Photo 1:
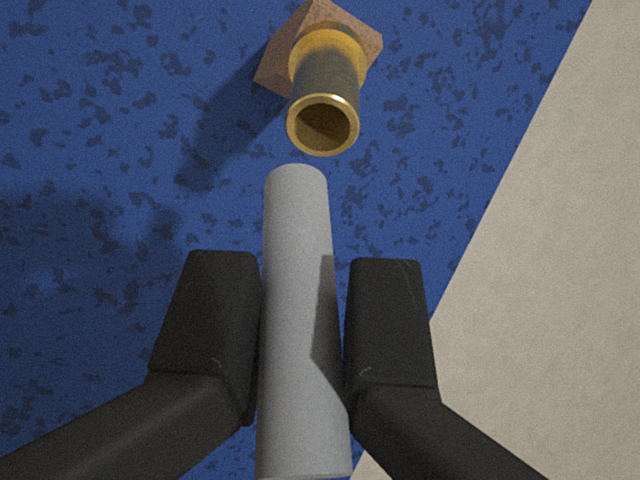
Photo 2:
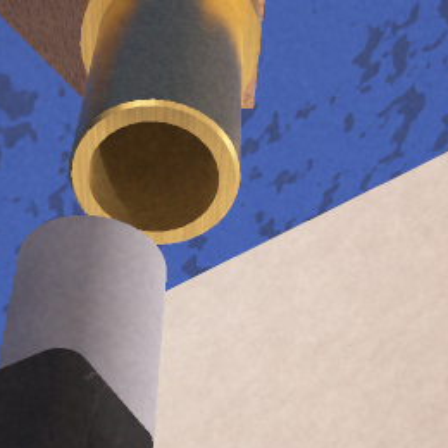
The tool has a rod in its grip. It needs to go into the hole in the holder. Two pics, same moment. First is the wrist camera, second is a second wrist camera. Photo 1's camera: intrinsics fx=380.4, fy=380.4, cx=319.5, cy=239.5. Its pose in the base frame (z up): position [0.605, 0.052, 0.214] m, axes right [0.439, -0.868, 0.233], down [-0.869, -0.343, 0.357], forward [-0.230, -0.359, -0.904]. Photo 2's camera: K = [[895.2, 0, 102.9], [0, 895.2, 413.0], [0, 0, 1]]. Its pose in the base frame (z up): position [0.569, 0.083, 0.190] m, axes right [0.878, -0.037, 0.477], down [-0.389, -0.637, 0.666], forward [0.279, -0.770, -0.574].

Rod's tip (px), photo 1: (295, 186)
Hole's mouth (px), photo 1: (321, 128)
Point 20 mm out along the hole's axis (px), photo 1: (316, 190)
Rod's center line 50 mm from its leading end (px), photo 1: (304, 466)
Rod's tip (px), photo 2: (92, 268)
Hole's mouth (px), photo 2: (153, 179)
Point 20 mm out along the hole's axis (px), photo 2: (135, 320)
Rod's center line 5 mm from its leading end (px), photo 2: (85, 314)
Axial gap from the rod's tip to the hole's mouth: 17 mm
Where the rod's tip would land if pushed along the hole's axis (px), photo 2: (112, 153)
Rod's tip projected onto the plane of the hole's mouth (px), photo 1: (302, 135)

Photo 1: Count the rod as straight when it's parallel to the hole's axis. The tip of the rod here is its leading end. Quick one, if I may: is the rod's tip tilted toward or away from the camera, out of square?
Toward

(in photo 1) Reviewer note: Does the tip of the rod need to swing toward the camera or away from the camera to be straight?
The tip needs to swing 2° away from the camera.

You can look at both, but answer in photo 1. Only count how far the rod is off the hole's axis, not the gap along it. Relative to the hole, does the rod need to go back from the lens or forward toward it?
Forward toward the lens, 3 mm.

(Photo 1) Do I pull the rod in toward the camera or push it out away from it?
Pull it in toward the camera, 3 mm.

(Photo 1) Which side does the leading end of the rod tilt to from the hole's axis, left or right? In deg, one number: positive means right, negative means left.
-7

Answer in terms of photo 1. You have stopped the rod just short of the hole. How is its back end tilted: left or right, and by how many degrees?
Right, 7°

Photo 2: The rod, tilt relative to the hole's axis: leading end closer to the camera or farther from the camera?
Closer
